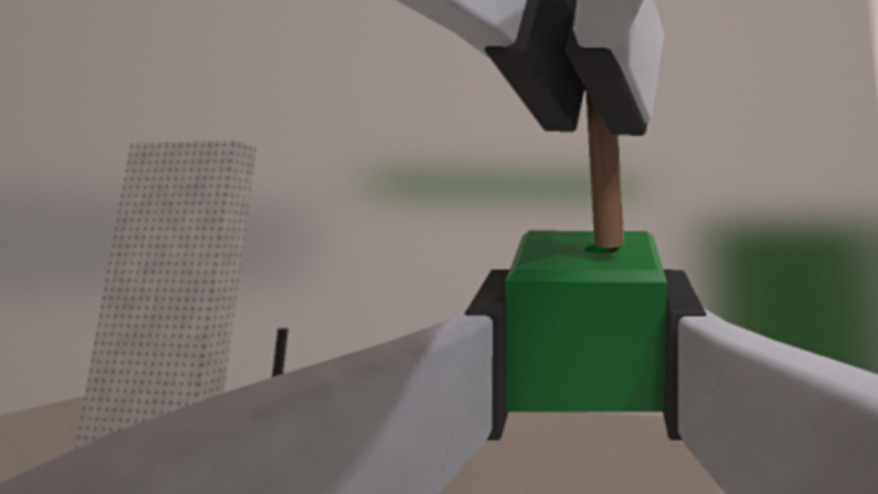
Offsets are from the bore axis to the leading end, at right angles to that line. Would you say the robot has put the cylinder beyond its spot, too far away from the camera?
No
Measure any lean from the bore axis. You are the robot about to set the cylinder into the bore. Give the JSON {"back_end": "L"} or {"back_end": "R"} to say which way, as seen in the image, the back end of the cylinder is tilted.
{"back_end": "L"}
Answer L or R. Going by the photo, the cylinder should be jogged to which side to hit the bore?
L
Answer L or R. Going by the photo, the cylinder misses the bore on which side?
R
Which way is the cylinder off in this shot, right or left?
It's off to the right.
